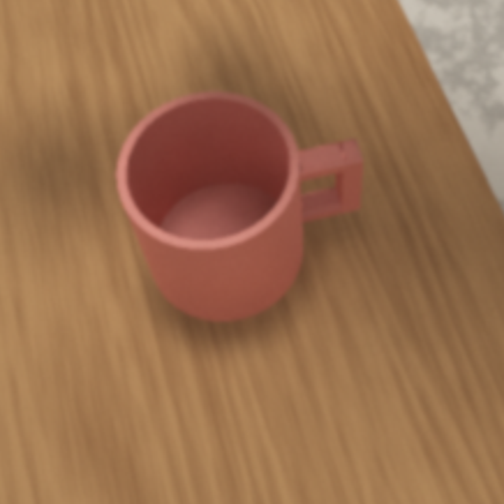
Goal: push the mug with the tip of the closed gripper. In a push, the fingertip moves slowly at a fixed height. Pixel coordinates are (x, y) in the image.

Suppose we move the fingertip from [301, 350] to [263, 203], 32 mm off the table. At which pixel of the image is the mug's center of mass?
[232, 213]

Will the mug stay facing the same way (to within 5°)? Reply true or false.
false
